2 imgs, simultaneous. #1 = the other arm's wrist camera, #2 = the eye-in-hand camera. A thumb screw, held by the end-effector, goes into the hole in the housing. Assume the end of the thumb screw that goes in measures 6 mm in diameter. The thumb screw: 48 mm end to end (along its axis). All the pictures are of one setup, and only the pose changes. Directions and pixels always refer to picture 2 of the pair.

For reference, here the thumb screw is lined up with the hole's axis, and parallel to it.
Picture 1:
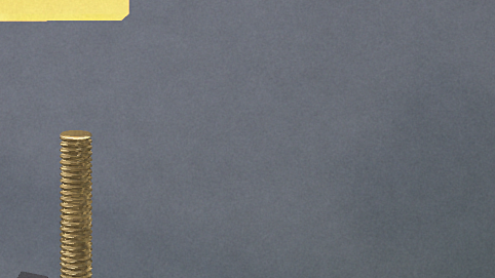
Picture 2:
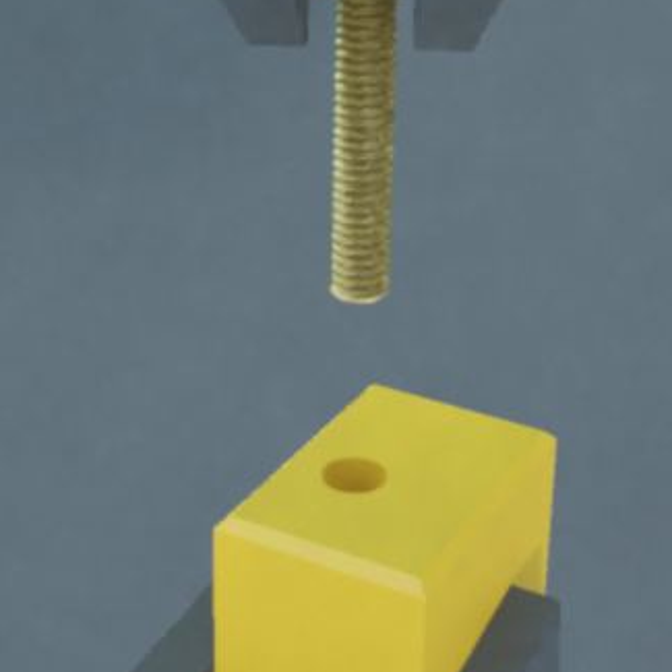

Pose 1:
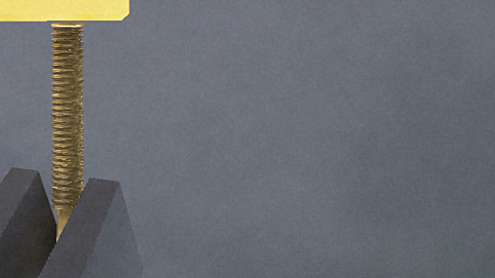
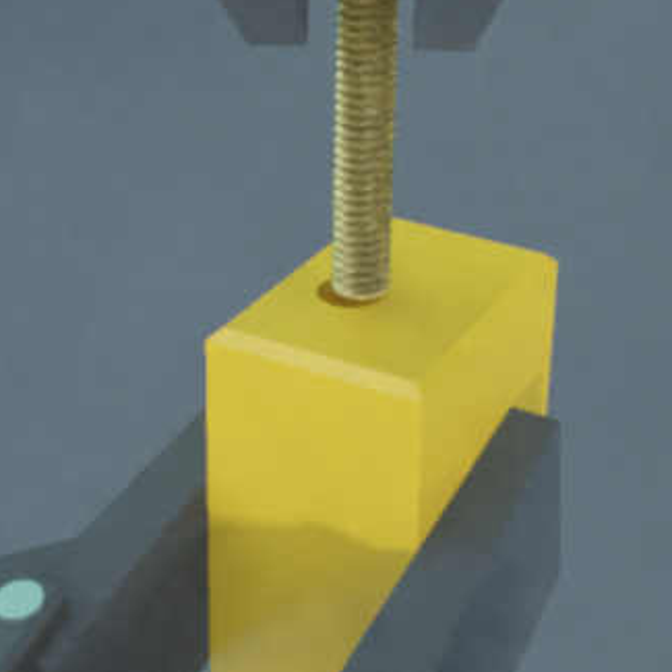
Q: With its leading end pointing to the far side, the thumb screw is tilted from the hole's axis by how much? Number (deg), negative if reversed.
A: 0

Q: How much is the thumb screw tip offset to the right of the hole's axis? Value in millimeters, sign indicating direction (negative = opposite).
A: +1.0
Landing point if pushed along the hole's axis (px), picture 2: (360, 298)
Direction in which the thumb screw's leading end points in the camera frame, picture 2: [-0.03, 0.93, 0.37]

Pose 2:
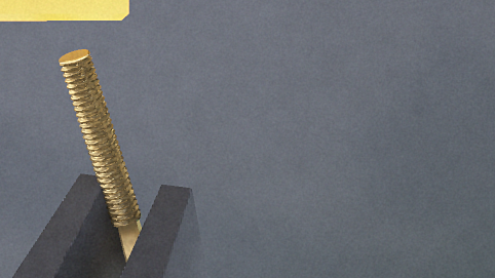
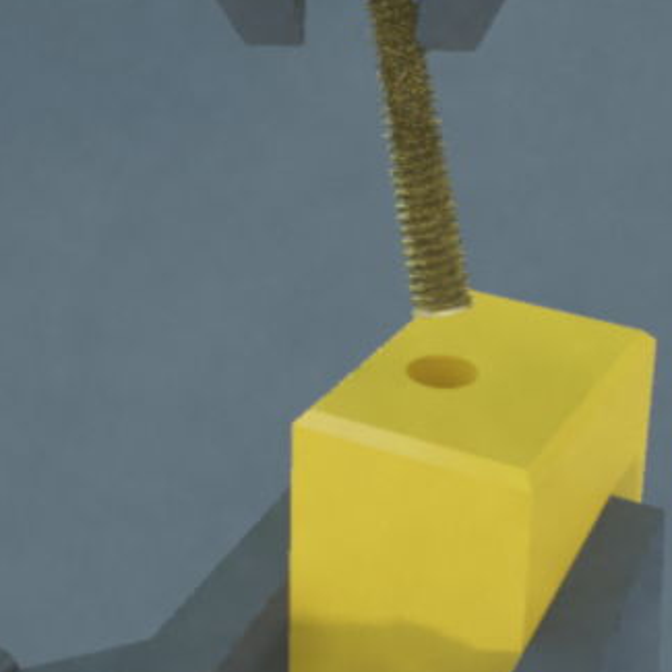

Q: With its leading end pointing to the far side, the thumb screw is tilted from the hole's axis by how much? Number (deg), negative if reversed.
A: -16

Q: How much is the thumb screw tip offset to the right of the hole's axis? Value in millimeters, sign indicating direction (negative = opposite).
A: -0.2
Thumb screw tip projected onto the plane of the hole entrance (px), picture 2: (440, 377)
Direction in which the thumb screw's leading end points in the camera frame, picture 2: [0.16, 0.99, 0.05]
